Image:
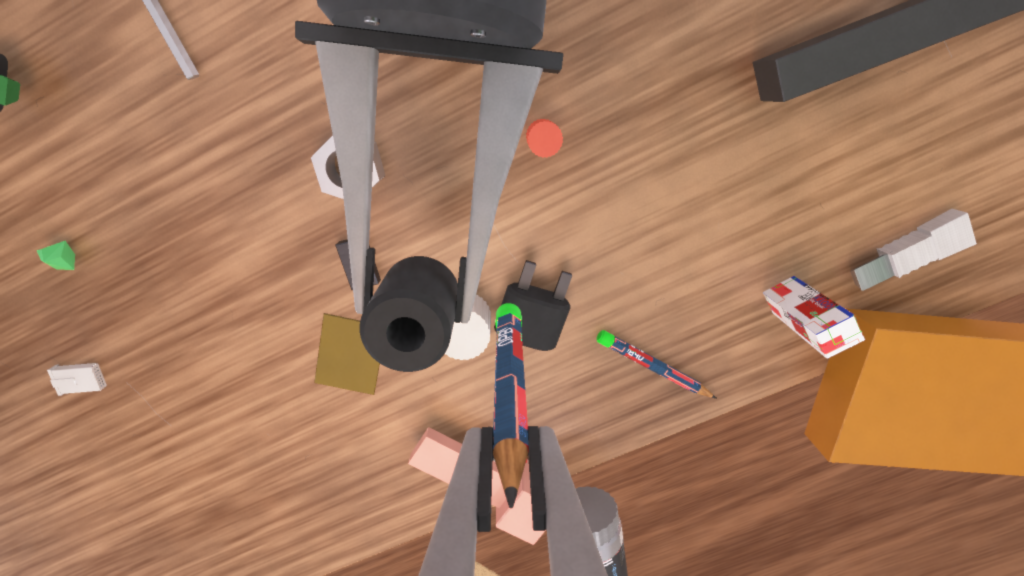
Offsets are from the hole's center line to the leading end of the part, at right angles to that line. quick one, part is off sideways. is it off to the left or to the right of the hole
to the right
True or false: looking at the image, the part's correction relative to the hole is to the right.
False
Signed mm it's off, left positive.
-33.9 mm
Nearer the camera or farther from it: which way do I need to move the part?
Farther from it.
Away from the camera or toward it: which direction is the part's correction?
Away from the camera.
